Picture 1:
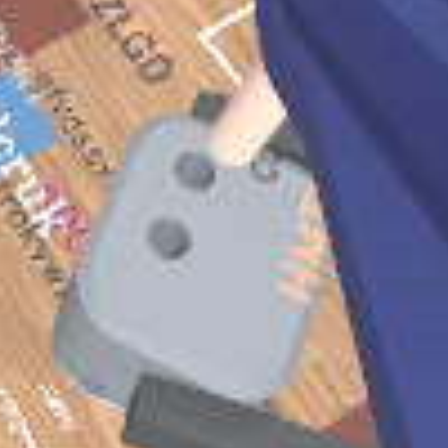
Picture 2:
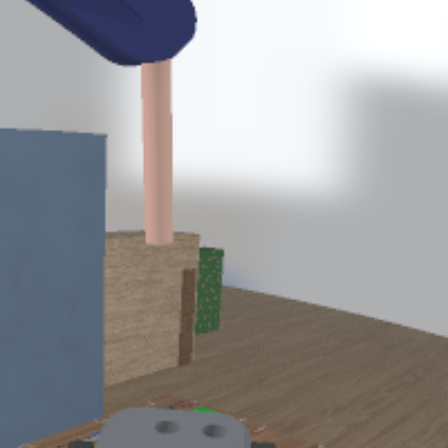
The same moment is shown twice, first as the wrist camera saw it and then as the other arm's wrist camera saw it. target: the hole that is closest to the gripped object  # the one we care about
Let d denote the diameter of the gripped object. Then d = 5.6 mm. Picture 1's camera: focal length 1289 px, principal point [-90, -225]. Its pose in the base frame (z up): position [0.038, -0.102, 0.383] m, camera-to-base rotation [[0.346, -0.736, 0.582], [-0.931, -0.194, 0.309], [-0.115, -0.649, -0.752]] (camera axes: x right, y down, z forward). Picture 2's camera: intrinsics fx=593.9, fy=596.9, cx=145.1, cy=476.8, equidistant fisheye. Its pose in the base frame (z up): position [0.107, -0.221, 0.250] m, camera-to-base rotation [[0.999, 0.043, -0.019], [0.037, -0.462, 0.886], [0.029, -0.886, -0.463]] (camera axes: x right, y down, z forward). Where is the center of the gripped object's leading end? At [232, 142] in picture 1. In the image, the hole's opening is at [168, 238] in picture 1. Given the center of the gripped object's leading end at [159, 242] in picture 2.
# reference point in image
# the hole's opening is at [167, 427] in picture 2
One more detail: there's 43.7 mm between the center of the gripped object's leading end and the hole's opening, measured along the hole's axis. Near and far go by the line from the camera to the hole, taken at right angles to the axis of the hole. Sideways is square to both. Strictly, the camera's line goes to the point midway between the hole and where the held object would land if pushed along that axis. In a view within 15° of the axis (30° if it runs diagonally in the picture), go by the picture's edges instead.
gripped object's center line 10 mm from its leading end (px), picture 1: [254, 112]
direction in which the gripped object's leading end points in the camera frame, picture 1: [-0.04, 0.57, 0.82]
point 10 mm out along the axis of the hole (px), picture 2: [168, 389]
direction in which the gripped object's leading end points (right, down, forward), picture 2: [0.02, 0.79, 0.61]
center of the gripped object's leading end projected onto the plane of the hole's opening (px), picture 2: [158, 427]
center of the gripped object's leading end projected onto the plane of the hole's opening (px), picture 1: [167, 253]
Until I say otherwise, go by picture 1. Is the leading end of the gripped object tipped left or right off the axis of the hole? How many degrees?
2.2° left
